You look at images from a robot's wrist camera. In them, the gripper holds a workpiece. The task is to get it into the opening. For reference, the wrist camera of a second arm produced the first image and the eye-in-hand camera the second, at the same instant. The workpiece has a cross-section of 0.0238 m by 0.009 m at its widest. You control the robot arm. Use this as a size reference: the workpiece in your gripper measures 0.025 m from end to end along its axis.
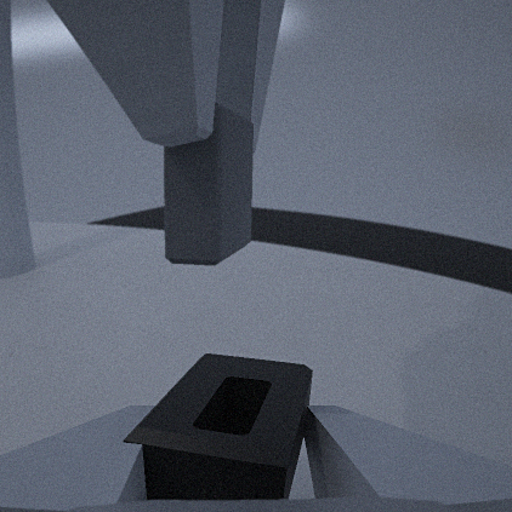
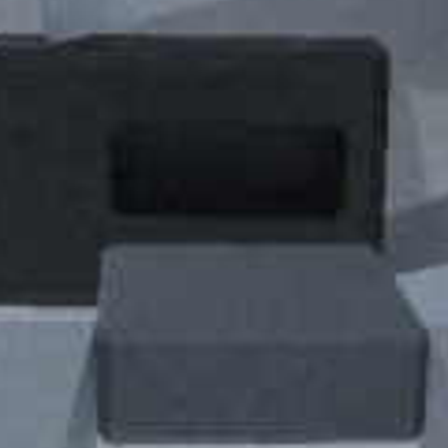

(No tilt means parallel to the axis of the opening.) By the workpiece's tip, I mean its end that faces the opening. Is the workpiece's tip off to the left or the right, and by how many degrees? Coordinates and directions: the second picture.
The left, 3°
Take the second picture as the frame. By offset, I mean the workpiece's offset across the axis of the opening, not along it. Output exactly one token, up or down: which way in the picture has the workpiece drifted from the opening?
down
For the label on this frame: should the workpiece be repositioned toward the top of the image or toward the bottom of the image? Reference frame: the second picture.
Top
